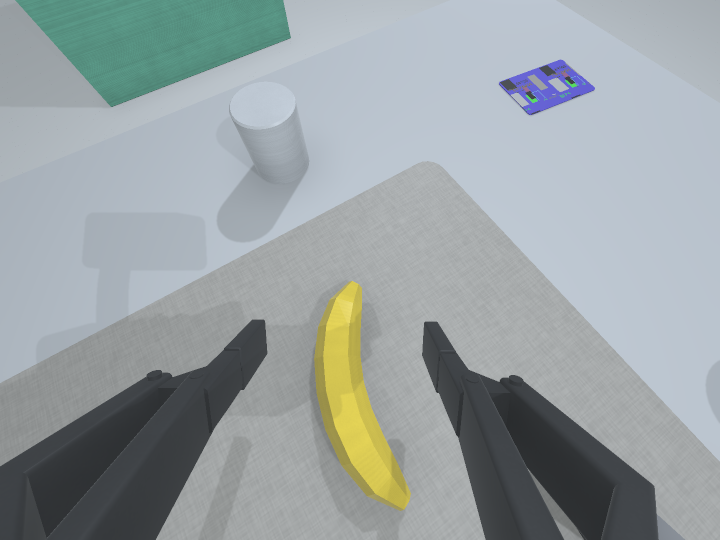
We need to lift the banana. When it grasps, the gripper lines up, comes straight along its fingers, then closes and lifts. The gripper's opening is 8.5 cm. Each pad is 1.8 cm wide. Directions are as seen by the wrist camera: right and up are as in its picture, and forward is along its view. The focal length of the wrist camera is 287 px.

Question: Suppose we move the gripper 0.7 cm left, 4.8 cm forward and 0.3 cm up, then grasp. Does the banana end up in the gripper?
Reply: Yes.

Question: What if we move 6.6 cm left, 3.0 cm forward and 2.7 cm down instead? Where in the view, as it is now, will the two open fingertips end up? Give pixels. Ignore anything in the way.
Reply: (179, 368) and (309, 370)

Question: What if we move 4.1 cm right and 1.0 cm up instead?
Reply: (342, 319) and (498, 320)
